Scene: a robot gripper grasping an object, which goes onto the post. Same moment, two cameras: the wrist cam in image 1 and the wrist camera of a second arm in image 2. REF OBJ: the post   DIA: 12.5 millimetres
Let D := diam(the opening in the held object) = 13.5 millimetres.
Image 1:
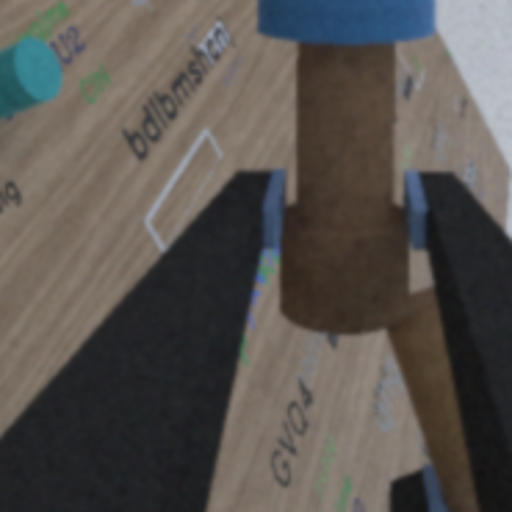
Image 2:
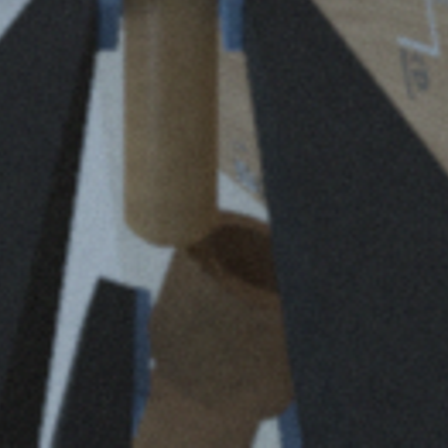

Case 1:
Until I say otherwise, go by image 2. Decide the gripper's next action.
Tilt the object's rear end 19.6 degrees right, pivoting on its leading end. Shift the object 11.1 mm left. Then slide it straight on.
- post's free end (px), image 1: x=417, y=302
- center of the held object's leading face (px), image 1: x=344, y=306
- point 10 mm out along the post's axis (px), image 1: x=397, y=242
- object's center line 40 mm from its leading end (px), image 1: x=346, y=52
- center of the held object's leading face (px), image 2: x=256, y=257
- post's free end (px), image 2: x=170, y=228
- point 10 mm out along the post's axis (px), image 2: x=170, y=302
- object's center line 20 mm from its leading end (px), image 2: x=204, y=398
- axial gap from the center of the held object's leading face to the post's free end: 3.5 mm
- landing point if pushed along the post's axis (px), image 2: x=256, y=231
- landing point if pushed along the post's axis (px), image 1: x=351, y=327
